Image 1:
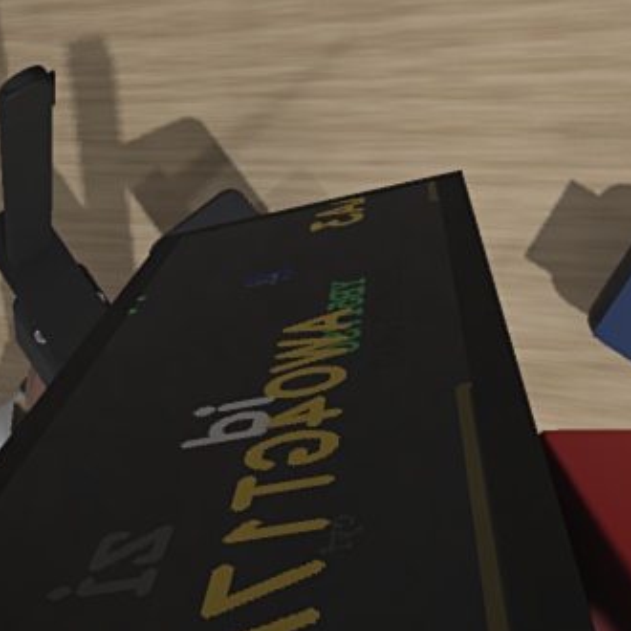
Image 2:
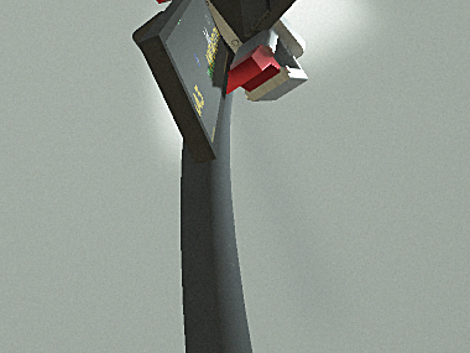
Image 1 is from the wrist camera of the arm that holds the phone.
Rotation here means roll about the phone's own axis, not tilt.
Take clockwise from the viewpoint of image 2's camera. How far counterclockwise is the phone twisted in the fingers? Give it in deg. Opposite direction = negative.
-15

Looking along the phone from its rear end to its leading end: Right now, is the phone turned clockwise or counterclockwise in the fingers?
counterclockwise

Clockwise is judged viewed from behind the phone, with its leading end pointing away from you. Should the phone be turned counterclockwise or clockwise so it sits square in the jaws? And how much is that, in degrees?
15° clockwise

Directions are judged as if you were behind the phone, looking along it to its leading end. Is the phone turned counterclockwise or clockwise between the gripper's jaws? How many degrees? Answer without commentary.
15° counterclockwise

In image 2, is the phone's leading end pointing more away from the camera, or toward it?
toward
